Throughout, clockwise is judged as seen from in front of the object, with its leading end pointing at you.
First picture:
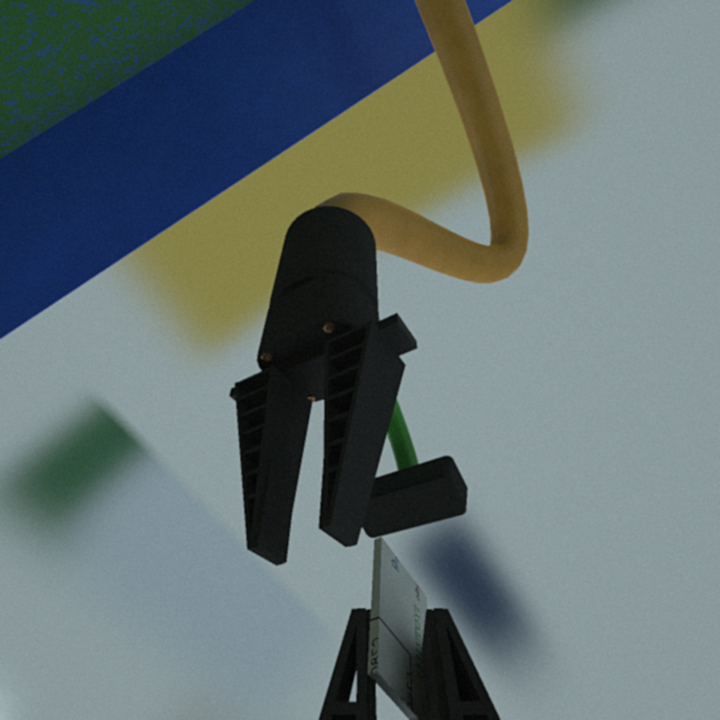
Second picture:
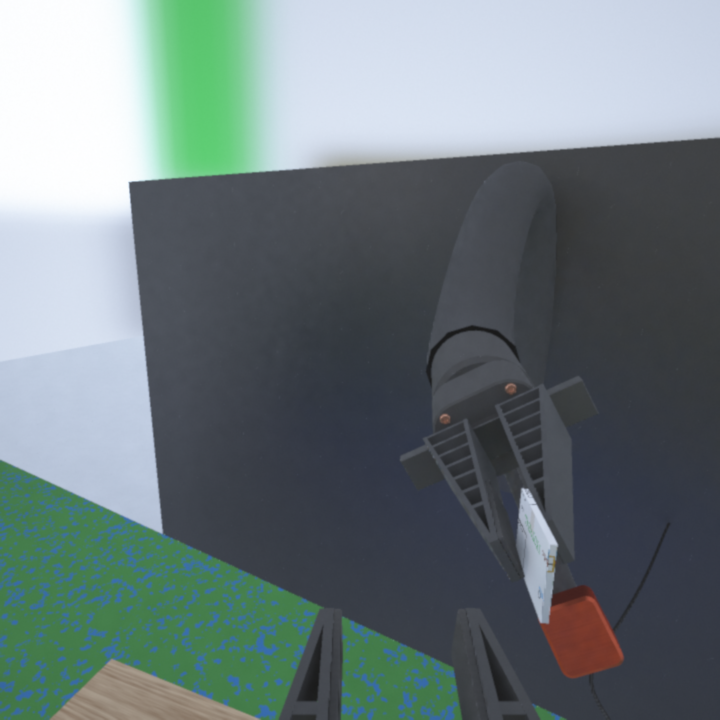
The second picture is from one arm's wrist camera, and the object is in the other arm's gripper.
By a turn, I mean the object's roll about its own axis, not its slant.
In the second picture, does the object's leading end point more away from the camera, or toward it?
toward

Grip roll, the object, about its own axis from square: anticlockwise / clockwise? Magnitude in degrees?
31 degrees clockwise
